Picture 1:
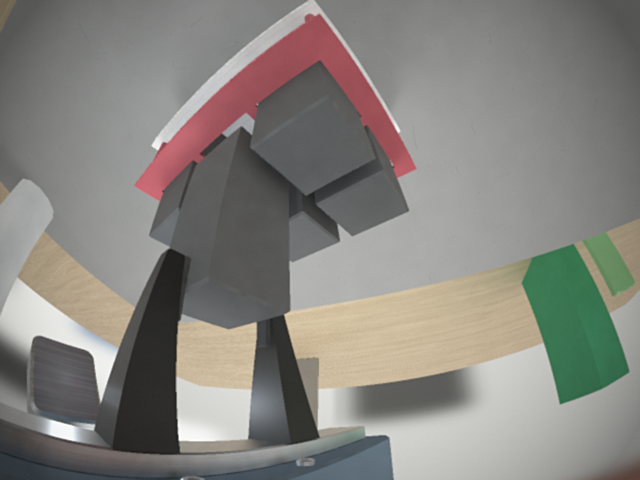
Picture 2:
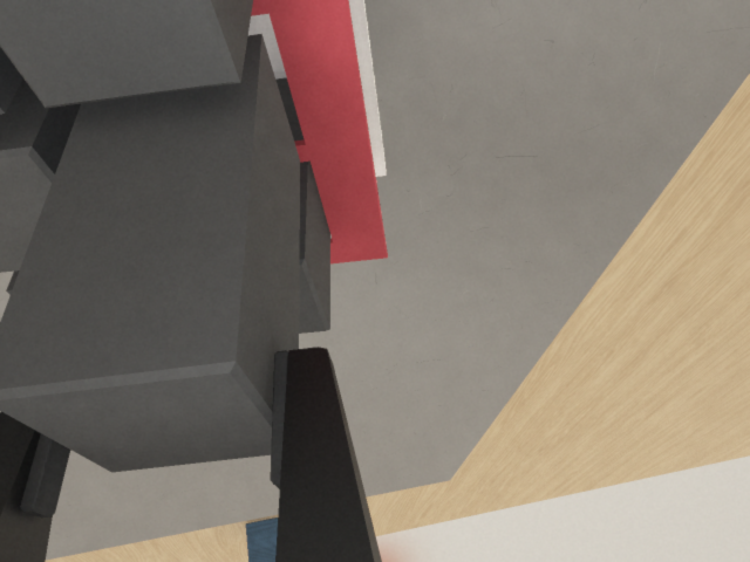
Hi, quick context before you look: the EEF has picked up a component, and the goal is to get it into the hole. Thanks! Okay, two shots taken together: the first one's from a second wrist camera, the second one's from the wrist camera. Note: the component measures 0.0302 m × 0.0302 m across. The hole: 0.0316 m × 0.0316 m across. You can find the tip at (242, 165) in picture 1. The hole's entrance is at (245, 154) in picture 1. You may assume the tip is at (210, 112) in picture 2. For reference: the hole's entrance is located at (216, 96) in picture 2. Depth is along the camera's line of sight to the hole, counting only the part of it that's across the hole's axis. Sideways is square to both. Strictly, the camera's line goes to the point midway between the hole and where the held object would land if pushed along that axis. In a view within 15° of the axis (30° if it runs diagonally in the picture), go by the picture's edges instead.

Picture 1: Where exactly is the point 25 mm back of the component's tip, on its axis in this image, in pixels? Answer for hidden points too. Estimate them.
(234, 206)

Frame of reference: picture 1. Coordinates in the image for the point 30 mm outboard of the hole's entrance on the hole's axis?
(238, 202)

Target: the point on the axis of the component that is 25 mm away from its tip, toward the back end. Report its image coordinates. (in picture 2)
(196, 202)

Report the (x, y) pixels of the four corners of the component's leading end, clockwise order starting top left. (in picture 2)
(106, 59), (258, 36), (295, 155), (171, 172)

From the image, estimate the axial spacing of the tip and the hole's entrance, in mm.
7

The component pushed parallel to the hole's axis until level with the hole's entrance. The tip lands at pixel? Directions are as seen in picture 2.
(214, 91)

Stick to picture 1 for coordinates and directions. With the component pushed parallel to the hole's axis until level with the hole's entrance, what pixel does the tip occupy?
(243, 155)

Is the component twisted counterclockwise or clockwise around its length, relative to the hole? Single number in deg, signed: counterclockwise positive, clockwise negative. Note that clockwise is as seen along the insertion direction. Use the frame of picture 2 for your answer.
0

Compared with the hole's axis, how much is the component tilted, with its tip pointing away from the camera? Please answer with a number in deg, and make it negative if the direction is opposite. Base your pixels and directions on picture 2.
1

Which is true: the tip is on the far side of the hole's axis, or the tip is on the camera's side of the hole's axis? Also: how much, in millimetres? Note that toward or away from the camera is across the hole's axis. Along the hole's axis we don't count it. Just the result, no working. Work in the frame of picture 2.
1 mm to the camera's side

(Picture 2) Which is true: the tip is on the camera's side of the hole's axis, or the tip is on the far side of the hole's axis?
camera's side

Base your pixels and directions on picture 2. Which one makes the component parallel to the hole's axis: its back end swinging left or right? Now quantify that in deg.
1° left

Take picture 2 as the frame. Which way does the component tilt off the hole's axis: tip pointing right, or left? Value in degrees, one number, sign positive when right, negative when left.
-1
